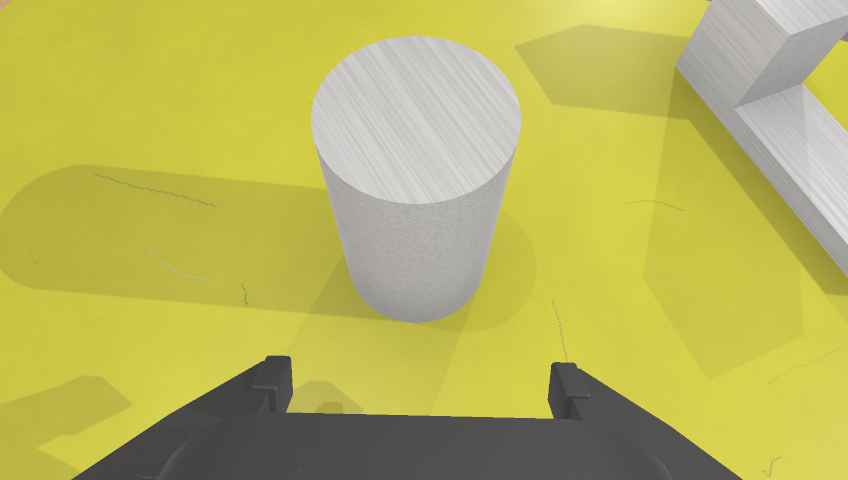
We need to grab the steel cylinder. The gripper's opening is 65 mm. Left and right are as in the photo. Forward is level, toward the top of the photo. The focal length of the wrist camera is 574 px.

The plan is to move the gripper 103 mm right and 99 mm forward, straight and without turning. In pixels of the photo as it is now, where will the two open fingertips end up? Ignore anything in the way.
(633, 77) and (828, 81)

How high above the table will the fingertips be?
41 mm

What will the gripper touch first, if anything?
The steel cylinder

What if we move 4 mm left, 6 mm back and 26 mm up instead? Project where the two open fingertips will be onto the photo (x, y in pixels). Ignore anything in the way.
(247, 375) and (560, 382)
